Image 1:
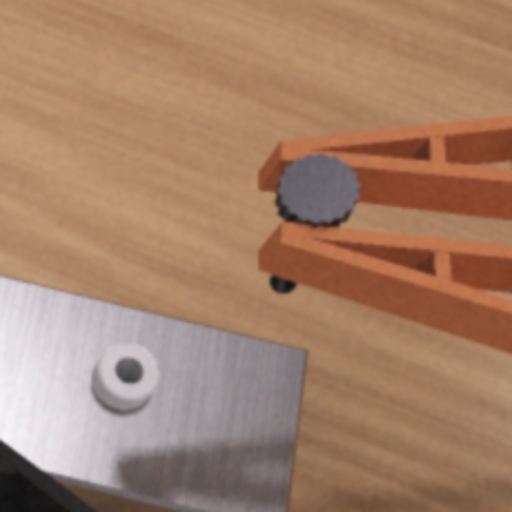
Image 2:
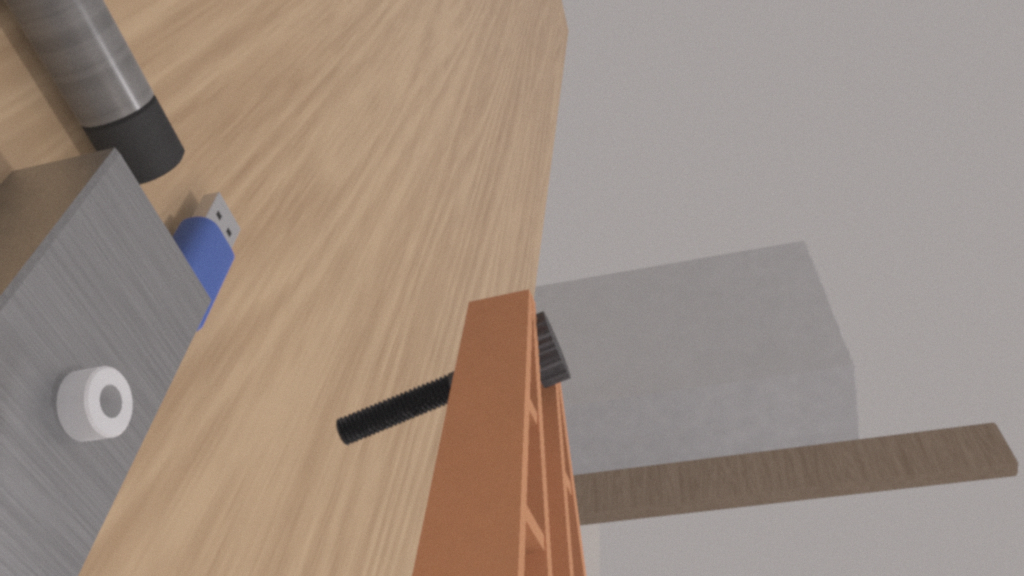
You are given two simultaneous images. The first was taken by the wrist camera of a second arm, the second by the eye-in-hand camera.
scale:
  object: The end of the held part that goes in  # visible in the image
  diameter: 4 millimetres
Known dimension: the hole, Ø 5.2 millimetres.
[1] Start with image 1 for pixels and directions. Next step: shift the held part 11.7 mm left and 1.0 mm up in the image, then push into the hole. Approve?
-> No. Tilt the held part's back end 14° right and 2° up in the image, pivoting on its leading end. Then make that move, and guide it straight in.
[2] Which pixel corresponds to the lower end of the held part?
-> (283, 282)
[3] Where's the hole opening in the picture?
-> (129, 370)
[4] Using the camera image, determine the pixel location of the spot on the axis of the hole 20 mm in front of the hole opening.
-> (163, 327)
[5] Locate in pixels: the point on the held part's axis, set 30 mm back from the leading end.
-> (317, 193)
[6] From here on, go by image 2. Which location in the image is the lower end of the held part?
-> (342, 432)
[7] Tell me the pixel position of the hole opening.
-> (111, 401)
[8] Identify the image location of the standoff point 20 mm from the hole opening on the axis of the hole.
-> (228, 382)
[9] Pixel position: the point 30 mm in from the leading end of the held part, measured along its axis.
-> (547, 348)
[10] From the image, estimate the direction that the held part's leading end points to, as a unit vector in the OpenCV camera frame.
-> [-0.92, 0.38, 0.08]
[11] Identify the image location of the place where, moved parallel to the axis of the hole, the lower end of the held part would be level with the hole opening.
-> (85, 469)
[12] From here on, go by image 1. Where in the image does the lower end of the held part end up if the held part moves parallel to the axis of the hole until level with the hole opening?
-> (194, 376)
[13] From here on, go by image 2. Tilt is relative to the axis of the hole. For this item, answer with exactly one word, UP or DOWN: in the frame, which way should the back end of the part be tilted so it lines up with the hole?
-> DOWN
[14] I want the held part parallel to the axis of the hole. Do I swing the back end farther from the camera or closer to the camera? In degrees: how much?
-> Closer, 6°
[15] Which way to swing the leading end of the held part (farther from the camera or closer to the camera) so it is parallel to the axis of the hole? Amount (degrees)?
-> Farther, 6°
